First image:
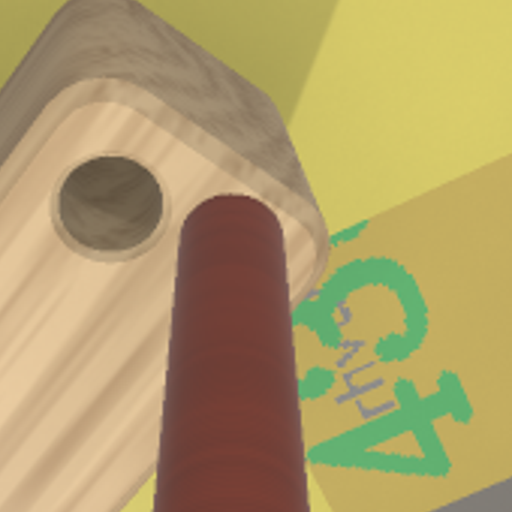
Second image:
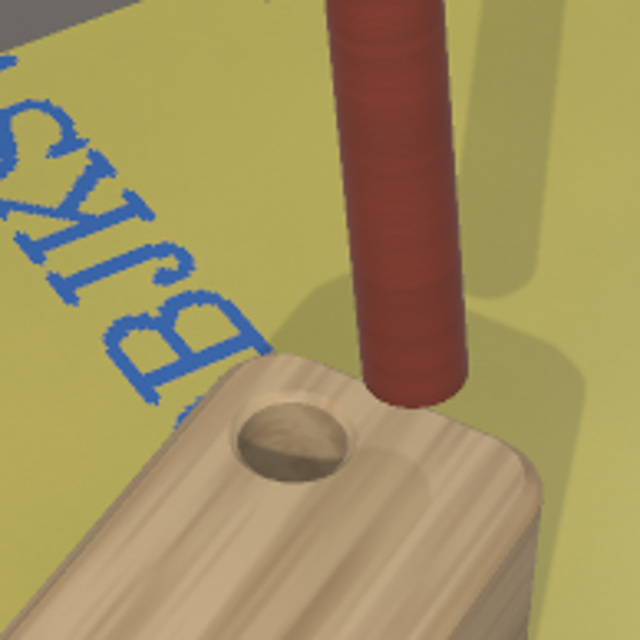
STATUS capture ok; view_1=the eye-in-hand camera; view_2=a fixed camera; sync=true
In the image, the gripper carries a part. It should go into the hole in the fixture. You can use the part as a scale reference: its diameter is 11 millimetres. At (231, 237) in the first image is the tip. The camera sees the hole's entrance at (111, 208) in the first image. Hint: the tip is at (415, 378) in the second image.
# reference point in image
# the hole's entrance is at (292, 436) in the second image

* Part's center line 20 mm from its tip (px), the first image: (231, 328)
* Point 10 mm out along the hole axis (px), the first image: (112, 247)
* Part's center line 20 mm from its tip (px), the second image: (403, 235)
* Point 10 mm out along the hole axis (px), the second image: (294, 368)
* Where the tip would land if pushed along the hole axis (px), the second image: (412, 430)
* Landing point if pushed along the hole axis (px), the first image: (224, 208)
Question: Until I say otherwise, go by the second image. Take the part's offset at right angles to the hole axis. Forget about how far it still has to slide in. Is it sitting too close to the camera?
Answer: No
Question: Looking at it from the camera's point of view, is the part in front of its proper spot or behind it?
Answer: behind
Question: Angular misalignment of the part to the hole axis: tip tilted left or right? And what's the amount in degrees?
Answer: 6 degrees right
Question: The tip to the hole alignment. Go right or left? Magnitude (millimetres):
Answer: 12 mm left
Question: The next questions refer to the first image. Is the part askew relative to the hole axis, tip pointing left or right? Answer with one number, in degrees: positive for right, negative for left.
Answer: 6
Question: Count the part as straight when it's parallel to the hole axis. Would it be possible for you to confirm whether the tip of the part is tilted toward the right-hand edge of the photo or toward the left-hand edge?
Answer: It is tilted toward the right-hand edge.
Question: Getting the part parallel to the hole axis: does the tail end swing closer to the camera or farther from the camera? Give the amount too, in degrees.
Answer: 2 degrees farther
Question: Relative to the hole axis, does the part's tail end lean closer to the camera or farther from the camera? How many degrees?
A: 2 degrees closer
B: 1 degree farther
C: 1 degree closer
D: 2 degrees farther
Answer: A
